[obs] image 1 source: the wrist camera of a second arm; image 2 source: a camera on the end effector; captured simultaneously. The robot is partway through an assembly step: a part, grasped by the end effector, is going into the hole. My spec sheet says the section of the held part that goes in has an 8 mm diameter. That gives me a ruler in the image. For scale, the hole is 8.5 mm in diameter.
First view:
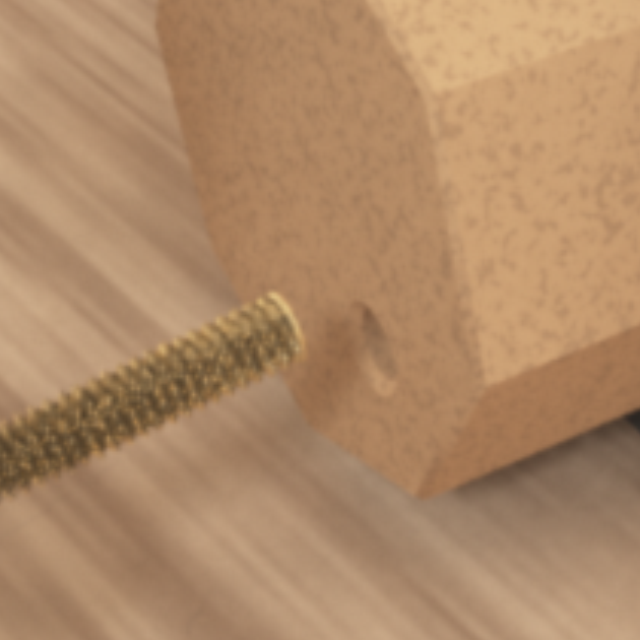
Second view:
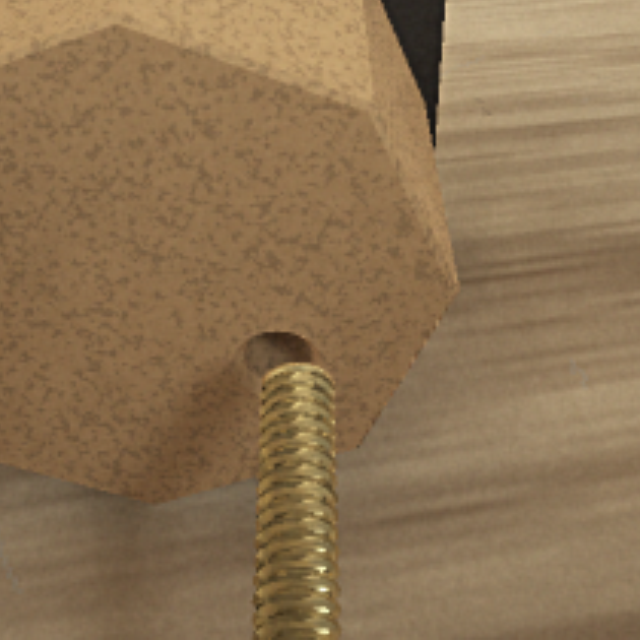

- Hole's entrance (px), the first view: (371, 348)
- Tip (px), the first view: (289, 325)
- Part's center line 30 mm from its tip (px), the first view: (22, 453)
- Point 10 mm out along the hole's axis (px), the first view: (291, 380)
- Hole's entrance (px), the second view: (277, 365)
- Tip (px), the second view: (297, 383)
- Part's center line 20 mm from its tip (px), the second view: (296, 588)
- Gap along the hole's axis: 11.1 mm
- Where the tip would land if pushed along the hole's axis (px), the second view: (297, 303)
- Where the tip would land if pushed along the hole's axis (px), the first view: (382, 290)

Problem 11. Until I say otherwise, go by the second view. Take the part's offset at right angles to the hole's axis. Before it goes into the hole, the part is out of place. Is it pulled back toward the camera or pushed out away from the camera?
Pulled back

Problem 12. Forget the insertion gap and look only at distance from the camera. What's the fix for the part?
Move it away from the camera.

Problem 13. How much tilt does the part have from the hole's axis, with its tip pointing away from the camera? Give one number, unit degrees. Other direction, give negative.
-7

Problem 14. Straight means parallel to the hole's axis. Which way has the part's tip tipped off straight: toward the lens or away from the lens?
Toward the lens, by 7°.

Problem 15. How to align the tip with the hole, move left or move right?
Left

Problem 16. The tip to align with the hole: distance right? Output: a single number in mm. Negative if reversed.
-2.3
